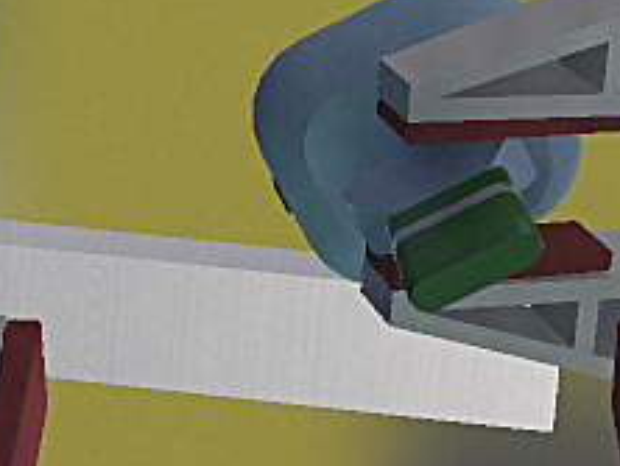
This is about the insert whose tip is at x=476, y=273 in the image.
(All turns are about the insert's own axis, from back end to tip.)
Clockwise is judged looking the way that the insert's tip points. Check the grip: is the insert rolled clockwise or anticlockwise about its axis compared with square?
Clockwise
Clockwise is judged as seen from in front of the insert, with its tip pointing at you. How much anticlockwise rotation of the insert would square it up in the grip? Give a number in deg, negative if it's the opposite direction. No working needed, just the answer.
-30
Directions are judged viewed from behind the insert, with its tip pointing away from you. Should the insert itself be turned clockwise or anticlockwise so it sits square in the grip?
Anticlockwise
